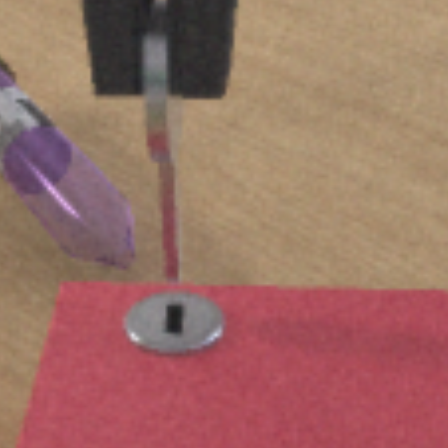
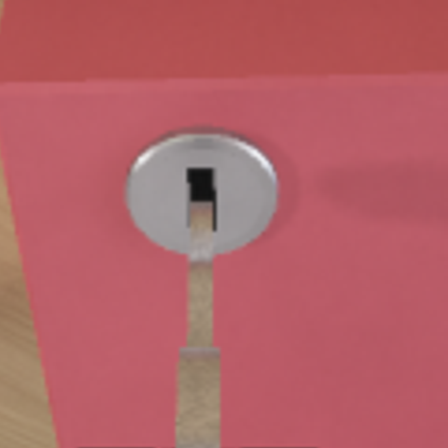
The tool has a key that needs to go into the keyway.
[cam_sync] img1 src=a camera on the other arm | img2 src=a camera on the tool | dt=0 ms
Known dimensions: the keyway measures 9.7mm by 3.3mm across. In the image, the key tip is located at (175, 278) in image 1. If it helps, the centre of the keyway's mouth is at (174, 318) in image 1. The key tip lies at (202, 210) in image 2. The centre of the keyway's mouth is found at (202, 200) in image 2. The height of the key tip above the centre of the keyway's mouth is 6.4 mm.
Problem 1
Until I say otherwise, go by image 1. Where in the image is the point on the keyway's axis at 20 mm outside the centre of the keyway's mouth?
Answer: (170, 227)

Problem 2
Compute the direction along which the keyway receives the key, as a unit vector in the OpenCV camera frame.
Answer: [0.06, 0.85, 0.52]

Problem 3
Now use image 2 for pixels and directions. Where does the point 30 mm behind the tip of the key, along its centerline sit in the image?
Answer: (199, 409)

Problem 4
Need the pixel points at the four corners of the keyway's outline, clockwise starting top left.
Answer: (186, 168), (215, 167), (216, 230), (189, 231)

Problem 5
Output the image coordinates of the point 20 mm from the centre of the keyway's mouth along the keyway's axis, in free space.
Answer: (202, 316)

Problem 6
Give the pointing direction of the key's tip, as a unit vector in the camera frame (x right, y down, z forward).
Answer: [0.01, -0.76, 0.65]

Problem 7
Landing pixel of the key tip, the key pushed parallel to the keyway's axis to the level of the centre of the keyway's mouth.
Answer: (201, 175)

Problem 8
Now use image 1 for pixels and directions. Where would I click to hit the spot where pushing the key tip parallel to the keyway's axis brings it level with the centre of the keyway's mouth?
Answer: (176, 307)

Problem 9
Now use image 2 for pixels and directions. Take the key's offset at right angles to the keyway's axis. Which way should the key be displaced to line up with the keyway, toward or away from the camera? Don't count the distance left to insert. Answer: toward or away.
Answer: away

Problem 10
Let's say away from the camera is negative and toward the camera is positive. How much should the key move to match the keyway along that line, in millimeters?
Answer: -3.7 mm

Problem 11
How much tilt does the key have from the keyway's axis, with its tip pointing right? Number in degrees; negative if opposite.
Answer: +1

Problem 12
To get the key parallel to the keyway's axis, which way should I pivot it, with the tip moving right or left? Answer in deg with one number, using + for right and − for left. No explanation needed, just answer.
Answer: -1
